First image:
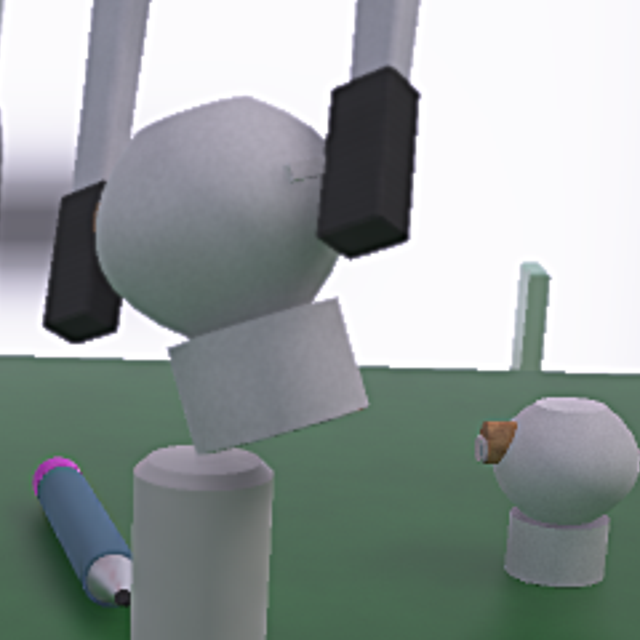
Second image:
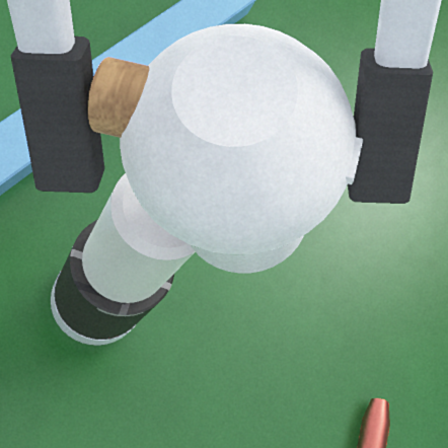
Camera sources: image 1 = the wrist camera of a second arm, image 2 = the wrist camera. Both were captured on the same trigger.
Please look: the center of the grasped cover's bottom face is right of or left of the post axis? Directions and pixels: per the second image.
right

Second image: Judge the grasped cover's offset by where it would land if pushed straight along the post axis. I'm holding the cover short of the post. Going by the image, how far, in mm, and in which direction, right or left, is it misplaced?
14.7 mm, right

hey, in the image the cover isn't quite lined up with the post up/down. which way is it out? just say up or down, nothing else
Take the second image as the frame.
down

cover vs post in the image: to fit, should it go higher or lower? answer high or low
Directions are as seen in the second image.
high

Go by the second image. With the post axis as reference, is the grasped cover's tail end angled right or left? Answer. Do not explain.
left

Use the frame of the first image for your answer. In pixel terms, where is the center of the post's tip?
[204, 459]

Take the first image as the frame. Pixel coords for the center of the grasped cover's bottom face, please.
[282, 431]

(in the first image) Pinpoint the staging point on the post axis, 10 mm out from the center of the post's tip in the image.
[206, 396]

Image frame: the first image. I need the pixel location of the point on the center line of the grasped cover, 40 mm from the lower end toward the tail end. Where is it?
[207, 170]

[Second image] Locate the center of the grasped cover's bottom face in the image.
[244, 212]

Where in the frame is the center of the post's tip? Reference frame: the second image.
[165, 206]

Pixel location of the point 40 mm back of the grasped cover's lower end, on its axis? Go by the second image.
[237, 117]

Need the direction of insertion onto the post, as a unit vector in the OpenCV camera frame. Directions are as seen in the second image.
[-0.38, 0.30, 0.87]

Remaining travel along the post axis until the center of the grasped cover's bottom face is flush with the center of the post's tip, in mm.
7.2 mm

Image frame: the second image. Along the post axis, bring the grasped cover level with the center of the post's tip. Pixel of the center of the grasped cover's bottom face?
[233, 223]

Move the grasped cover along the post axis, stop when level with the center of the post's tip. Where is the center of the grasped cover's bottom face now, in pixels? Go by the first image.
[279, 477]

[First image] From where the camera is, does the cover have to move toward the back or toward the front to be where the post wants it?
back
